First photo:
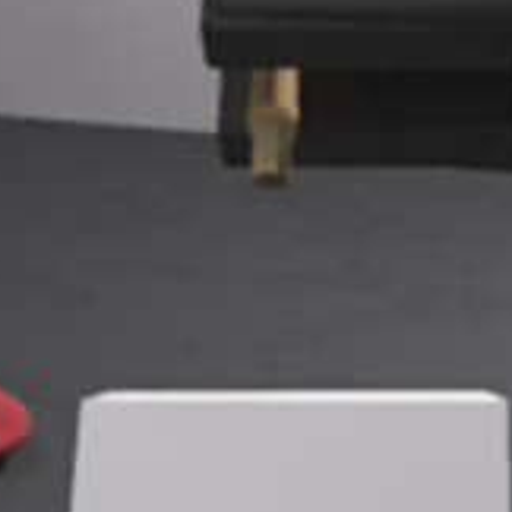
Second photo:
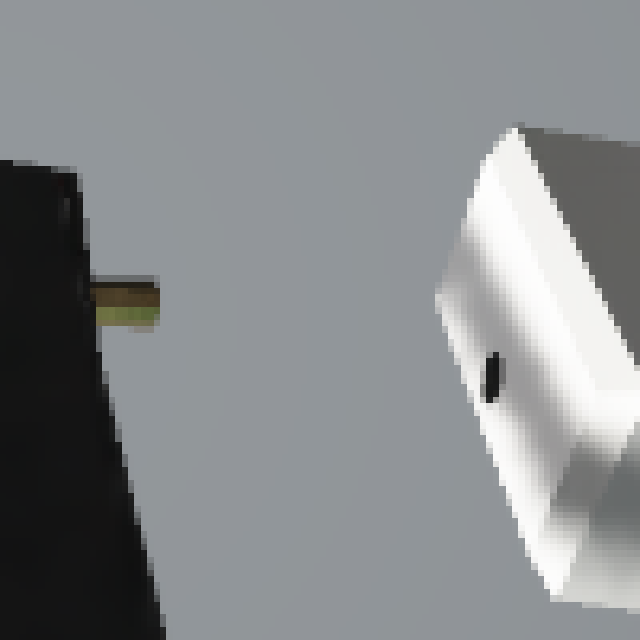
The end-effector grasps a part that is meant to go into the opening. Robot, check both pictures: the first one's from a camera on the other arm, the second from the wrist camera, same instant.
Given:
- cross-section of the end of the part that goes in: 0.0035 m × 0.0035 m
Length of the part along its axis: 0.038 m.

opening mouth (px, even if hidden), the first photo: (299, 413)
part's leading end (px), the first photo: (271, 180)
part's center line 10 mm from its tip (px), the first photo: (273, 87)
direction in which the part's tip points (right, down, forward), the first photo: [0.01, 0.96, -0.26]
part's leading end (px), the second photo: (156, 304)
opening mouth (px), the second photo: (491, 379)
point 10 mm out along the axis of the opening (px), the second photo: (365, 360)
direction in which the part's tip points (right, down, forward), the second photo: [1.00, 0.01, 0.00]
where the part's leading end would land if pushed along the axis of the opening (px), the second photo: (482, 352)
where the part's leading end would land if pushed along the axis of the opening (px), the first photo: (260, 413)
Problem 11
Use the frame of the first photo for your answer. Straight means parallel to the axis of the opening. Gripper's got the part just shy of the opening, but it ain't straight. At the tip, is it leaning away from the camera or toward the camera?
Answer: Away
